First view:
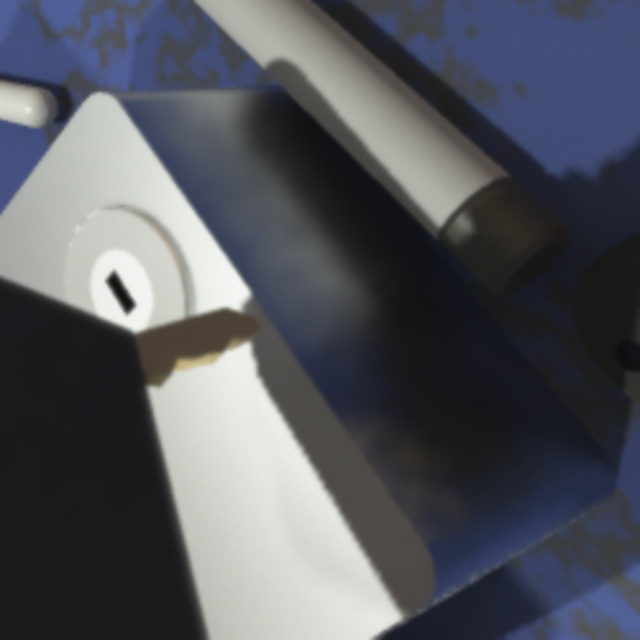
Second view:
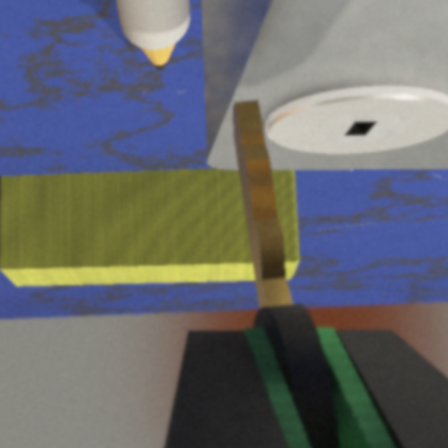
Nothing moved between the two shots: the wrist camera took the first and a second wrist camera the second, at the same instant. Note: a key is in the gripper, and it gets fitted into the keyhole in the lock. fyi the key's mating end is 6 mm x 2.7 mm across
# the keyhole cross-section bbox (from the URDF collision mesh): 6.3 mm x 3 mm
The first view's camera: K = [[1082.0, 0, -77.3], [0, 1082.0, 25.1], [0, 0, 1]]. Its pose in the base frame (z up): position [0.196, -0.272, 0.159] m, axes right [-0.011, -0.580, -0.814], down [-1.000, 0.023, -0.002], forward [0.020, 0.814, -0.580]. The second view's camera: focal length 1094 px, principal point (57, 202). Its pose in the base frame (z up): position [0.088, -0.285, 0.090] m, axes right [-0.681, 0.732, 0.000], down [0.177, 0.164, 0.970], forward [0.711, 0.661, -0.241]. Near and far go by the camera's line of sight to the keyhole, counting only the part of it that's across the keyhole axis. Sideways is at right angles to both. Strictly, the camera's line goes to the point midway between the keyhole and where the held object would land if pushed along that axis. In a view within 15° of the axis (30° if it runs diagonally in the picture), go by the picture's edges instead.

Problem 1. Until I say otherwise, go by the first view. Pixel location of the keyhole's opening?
(120, 292)
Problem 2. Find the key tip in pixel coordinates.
(251, 328)
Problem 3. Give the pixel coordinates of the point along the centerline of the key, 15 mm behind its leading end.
(161, 355)
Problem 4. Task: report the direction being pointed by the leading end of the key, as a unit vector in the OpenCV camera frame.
[0.85, -0.07, 0.51]
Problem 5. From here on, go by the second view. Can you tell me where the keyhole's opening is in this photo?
(360, 128)
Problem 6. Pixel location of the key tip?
(245, 103)
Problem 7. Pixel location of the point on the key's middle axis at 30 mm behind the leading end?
(285, 361)
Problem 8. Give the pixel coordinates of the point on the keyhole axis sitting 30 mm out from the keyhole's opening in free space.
(376, 357)
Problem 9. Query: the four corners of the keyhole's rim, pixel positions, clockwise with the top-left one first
(355, 120), (378, 120), (365, 135), (343, 135)
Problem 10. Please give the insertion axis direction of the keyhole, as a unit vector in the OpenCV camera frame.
[0.00, -0.97, 0.24]
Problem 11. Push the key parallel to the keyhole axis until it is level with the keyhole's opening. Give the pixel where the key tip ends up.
(244, 85)
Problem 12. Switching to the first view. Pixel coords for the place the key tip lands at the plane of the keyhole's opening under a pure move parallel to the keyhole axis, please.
(263, 325)
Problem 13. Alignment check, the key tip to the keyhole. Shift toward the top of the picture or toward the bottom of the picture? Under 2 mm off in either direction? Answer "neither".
Up
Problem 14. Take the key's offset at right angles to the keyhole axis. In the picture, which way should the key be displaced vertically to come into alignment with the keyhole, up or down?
Up
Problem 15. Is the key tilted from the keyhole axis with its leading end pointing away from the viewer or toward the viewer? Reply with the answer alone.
Toward
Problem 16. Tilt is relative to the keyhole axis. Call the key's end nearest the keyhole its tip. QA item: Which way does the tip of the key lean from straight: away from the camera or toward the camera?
The tip leans 6° toward the camera.
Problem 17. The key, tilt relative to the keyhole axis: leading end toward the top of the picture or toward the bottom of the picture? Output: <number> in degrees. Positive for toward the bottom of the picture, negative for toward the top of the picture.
-2
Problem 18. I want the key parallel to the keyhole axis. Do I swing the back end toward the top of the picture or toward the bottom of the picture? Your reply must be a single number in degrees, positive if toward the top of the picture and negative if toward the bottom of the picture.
2
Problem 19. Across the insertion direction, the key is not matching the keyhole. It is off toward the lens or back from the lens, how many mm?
Toward the lens, 23 mm.
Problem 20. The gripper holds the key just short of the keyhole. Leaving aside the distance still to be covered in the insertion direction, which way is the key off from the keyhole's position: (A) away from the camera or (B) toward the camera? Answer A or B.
B
